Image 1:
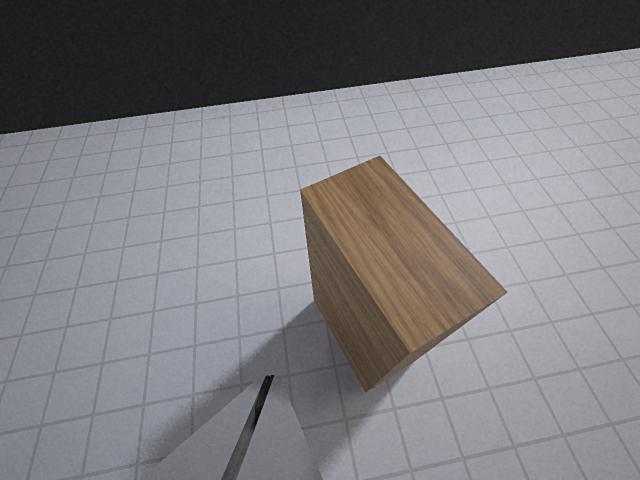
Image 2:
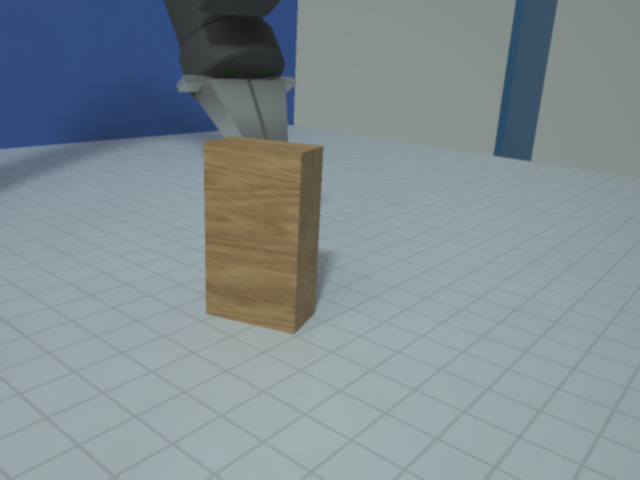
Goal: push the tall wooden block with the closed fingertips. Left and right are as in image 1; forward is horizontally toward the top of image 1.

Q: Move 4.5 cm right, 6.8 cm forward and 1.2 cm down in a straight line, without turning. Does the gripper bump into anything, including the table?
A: Yes.
